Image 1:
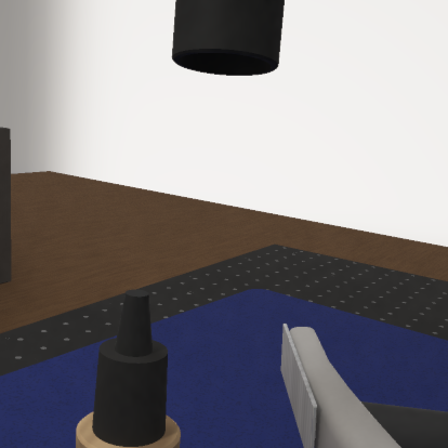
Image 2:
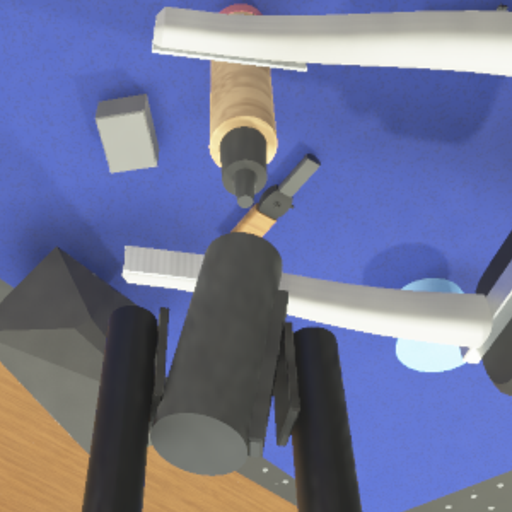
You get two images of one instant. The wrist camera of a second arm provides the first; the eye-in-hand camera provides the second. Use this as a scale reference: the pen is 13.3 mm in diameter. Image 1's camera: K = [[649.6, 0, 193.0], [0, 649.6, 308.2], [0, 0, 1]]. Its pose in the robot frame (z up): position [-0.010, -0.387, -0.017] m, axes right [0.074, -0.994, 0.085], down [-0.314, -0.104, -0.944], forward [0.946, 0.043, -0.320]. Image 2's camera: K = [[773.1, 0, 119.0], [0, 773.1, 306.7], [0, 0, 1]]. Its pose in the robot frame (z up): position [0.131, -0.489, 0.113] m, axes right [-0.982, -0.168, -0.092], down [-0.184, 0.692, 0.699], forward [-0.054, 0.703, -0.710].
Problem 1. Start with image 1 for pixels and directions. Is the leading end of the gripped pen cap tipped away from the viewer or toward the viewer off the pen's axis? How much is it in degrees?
toward, 10°
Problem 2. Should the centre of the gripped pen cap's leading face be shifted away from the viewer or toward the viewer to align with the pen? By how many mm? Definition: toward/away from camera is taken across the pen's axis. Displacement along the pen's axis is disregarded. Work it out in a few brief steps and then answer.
Image 1: leading end at [224, 64], pen at [137, 293]
Image 2: leading end at [243, 262], pen at [245, 201]
Let g be the gap along the axis, d the offset away from image 1's camera, and s the offset to the right in image 1
s ≈ 11.4 mm
In image 1 it looks 36.5 mm out along the axis: 0.95 g + 0.3 d - 0.02 s = 36.5
In image 2 it looks -0.9 mm across the axis (right is positive): -0.97 d + 0.23 s = -0.9
Solving: g = 37.5 mm, d = 3.6 mm
Answer: toward, 3.6 mm
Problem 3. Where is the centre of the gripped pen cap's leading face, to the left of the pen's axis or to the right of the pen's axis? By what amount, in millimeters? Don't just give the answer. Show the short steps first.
Leading end at [224, 64], pen at [137, 293]
Gap along the axis ≈ 37.4 mm
Pushed straight on, it lands at [203, 291]
Its miss has a component of 66.1 px to the right
Scale that way ≈ 5.82 px/mm
Offset = 66.1 / 5.82 = 11.4 mm
Answer: right, 11.4 mm
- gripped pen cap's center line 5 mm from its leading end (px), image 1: [227, 31]
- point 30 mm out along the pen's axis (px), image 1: [148, 108]
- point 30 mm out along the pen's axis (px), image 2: [248, 280]
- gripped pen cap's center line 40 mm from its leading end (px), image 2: [208, 403]
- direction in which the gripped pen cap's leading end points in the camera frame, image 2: [0.27, -0.67, 0.69]
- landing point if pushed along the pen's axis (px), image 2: [240, 163]
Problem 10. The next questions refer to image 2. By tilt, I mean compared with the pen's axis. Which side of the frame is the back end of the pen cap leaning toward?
Left
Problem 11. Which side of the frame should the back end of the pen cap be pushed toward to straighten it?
Right
